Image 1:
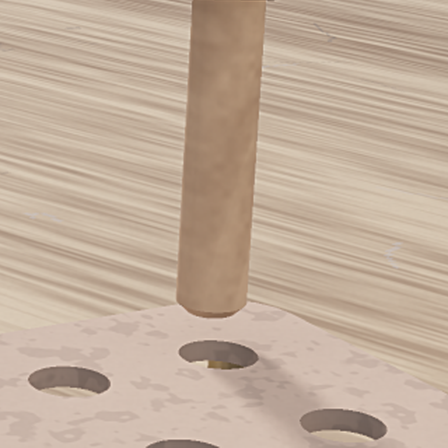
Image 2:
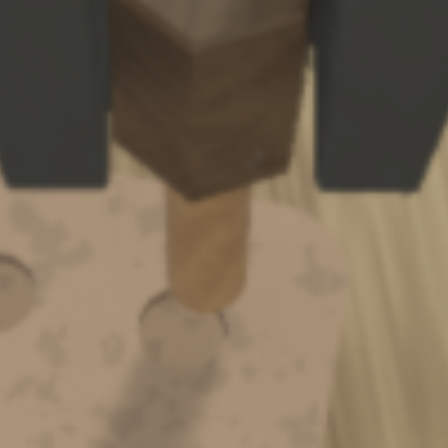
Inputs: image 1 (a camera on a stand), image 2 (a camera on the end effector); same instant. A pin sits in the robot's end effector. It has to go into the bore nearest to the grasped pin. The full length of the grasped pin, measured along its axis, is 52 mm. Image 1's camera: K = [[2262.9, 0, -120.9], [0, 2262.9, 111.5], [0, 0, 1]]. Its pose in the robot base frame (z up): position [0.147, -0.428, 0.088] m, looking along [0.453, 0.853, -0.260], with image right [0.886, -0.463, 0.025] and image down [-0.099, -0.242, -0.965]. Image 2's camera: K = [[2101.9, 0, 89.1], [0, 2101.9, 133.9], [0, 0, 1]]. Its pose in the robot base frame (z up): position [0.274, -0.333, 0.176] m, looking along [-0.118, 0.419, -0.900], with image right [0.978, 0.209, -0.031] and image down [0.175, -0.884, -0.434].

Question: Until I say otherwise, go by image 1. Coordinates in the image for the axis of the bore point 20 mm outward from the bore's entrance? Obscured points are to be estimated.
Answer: (233, 140)
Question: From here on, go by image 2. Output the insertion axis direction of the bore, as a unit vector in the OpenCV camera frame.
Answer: [0.03, 0.43, 0.90]
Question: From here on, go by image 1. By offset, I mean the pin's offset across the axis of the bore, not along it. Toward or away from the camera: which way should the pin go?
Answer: Toward the camera
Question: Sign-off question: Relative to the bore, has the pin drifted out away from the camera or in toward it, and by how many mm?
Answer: Out away from the camera, 3.5 mm
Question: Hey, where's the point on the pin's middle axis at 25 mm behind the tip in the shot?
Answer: (226, 43)
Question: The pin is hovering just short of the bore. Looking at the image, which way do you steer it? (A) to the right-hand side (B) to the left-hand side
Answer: A
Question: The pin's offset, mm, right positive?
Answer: -1.0 mm
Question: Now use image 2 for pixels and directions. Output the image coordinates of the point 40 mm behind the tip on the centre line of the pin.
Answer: (211, 47)
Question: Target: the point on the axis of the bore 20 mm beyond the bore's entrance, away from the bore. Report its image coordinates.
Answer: (184, 232)
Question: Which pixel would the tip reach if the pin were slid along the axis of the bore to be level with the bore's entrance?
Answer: (205, 293)
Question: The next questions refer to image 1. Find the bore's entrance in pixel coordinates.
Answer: (218, 354)
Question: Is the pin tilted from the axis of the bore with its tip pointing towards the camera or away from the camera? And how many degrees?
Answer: away, 1 degree
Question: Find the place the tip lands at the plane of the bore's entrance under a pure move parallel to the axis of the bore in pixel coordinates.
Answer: (208, 339)
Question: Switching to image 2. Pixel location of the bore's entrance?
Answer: (181, 328)
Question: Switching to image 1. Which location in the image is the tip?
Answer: (210, 309)
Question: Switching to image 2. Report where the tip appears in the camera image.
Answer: (206, 279)
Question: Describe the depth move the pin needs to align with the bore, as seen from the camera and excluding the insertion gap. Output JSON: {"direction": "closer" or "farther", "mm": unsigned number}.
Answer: {"direction": "closer", "mm": 3.2}
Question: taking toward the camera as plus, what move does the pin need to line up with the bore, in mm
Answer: +3.2 mm
